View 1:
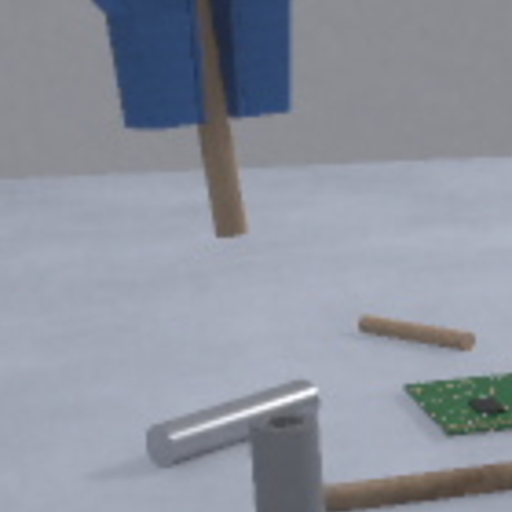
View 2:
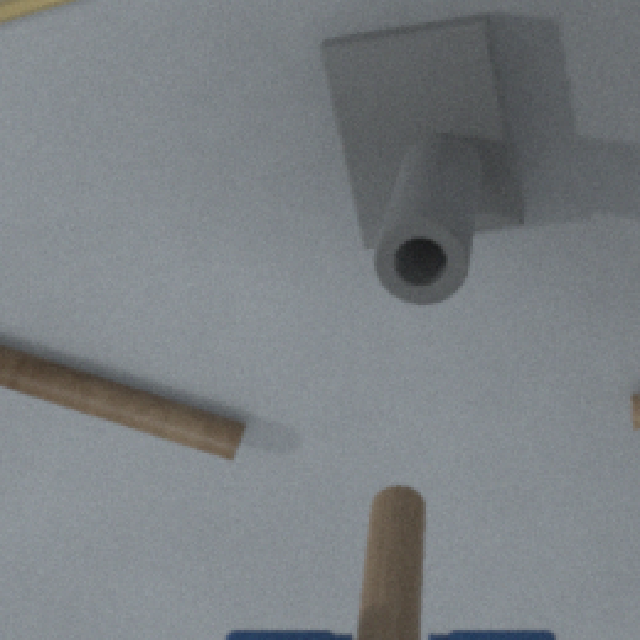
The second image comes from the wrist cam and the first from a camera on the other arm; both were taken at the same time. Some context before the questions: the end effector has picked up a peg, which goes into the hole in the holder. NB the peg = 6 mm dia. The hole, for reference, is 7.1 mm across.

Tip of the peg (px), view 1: (231, 234)
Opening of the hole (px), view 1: (283, 421)
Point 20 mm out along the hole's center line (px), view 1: (276, 315)
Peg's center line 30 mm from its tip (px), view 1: (204, 75)
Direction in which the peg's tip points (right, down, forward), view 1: [0.17, 0.97, 0.16]
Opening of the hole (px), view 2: (421, 262)
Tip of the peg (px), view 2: (398, 508)
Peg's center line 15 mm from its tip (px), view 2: (390, 617)
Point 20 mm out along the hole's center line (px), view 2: (403, 338)
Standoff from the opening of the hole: 33.8 mm
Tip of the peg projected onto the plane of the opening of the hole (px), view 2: (427, 348)
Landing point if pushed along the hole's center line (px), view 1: (245, 408)

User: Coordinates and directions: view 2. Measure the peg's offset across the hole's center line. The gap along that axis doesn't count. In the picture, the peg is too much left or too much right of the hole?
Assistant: Too much right

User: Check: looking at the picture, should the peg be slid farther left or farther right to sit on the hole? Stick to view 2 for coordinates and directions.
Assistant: Farther left

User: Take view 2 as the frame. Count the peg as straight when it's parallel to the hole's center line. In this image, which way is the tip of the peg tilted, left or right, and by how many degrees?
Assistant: Left, 4 degrees

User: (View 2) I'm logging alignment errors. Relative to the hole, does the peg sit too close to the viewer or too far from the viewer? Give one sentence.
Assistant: It sits too far from the viewer.

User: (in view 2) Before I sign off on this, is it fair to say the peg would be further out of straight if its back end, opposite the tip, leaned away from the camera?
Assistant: Yes

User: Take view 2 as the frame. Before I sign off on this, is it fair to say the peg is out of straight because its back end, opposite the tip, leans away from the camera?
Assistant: Yes

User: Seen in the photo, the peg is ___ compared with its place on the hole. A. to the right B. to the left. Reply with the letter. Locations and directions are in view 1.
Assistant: B

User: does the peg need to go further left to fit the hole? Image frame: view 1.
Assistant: no
